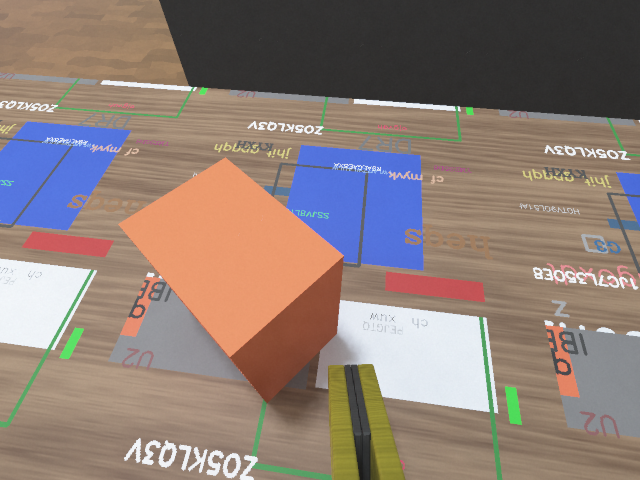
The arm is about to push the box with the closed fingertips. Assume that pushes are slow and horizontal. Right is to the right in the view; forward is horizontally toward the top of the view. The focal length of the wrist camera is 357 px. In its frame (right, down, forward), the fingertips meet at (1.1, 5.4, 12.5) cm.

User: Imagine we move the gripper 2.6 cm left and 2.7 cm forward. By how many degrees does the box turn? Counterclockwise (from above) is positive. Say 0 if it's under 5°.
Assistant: 0
